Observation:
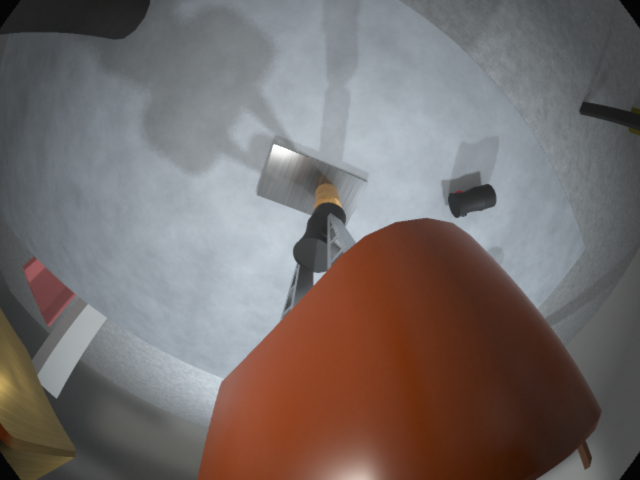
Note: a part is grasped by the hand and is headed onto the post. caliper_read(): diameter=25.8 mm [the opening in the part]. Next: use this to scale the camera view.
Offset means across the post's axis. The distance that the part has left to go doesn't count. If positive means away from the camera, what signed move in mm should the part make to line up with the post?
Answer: -2.3 mm

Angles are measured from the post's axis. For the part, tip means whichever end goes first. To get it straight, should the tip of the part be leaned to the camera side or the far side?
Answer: Lean it 5° to the far side.

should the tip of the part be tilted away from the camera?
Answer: yes

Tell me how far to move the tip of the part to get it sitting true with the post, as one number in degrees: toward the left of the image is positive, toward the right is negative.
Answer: 14°

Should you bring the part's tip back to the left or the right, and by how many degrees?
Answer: The left, 14°

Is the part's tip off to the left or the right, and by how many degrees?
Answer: The right, 14°
